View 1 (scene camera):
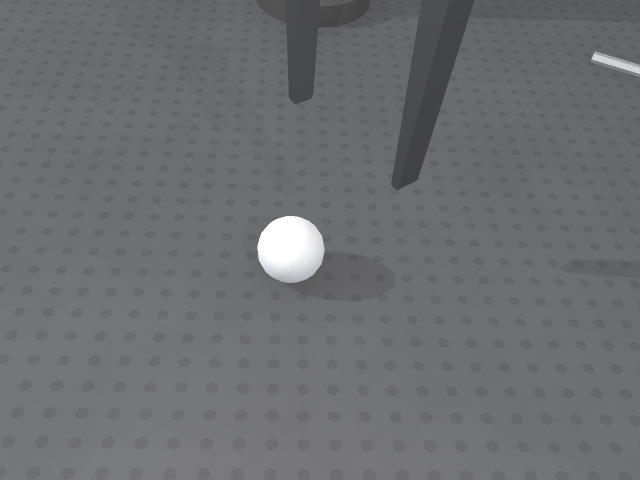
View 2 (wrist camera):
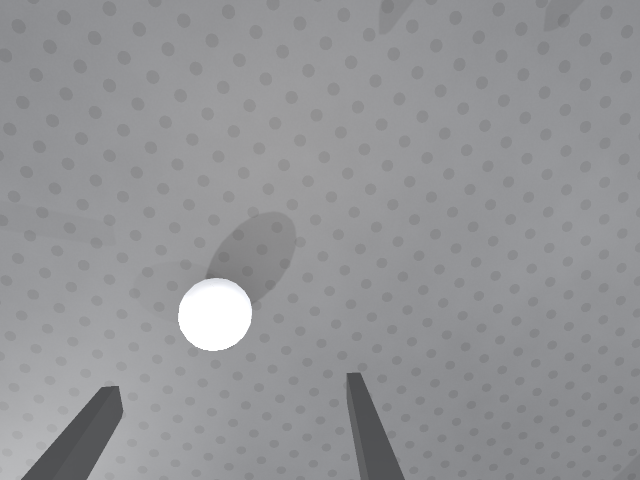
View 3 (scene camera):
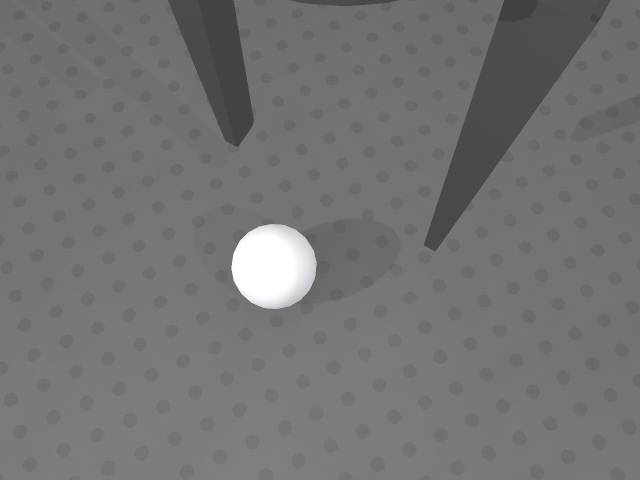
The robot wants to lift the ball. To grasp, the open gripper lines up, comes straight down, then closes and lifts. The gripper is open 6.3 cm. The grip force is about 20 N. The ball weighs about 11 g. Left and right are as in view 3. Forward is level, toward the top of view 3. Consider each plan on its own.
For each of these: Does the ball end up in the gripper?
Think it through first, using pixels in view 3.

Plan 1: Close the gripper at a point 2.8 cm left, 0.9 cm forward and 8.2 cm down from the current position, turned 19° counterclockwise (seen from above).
Open fingertips: (188, 236) and (342, 264)
Their height above the table: 1.0 cm
Way in: clear.
The fingers overlap it by 2.2 cm from their tips.
Width at the pads: 3.1 cm
Once gripped, the pads press on it about 10° from head-on.
Weight: about 11 g
Center of mass: (274, 266), 0.8 cm horizontally from the middle of where it's gripped
The pads can hold that.
Answer: Yes.

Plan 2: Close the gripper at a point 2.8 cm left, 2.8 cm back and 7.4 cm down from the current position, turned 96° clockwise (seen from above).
Open fingertips: (207, 405) and (310, 270)
Their height above the table: 1.8 cm
Way in: a finger hits the ball at (300, 255).
Answer: No.

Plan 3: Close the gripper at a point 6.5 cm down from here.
Open fingertips: (262, 217) and (408, 297)
Their height above the table: 2.7 cm
Way in: clear.
The fingers overlap it by 0.5 cm from their tips.
They only catch its edge, so the first finger pushes it aside.
Answer: No.
